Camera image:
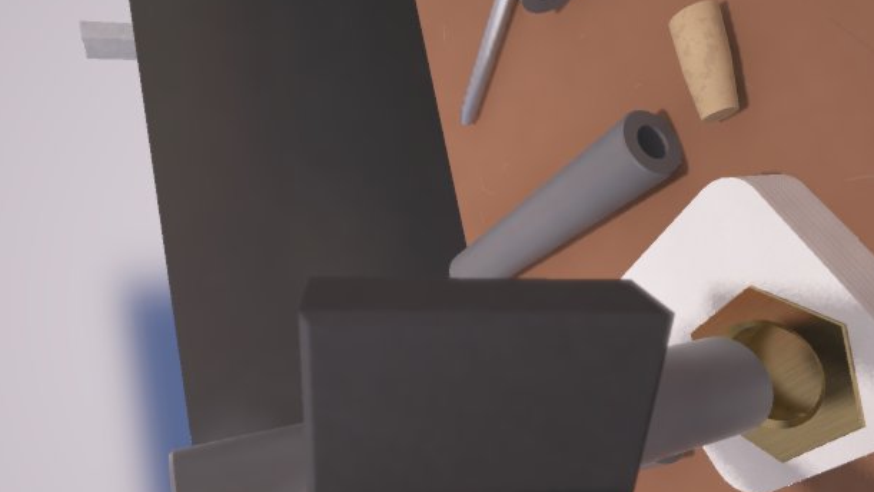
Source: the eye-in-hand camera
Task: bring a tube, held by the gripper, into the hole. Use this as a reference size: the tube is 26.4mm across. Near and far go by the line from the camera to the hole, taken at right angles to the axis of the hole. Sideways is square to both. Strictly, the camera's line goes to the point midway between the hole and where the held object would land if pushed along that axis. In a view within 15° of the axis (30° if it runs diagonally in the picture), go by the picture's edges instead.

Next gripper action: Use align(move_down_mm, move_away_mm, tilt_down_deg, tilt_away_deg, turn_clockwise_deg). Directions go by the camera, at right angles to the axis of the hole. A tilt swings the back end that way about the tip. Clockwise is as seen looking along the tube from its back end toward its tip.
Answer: align(0.0, 0.0, 0, 0, 0)
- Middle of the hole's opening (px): x=764, y=373
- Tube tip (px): x=723, y=384
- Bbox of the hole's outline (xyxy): [719, 326, 817, 422]
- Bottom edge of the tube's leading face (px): x=744, y=432
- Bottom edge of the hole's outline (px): x=786, y=421
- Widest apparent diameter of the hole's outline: 106 px
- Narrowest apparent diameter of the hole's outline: 86 px
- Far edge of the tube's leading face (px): x=685, y=394
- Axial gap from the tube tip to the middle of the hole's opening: 16.4 mm
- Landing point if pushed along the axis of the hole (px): x=764, y=373
